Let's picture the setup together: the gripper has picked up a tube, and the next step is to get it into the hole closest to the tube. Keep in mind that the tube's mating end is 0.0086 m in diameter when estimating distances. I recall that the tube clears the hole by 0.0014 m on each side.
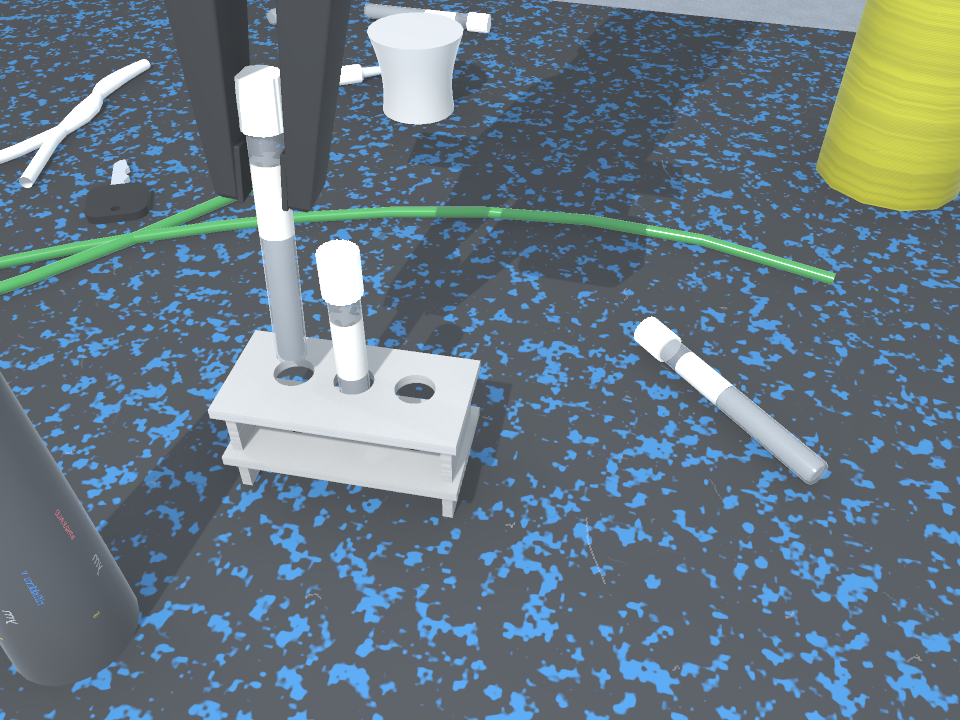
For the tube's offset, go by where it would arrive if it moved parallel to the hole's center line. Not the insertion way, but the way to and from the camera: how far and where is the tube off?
1 mm too close to the camera
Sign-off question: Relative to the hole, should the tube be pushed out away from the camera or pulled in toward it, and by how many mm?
Out away from the camera, 1 mm
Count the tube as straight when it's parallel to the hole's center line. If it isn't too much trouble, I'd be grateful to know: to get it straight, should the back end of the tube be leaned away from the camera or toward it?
Toward
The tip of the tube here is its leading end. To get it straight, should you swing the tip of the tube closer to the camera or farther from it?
farther
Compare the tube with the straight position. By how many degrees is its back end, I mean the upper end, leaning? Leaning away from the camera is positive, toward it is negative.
+4°
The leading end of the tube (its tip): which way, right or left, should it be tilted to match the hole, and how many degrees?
Right, 3°
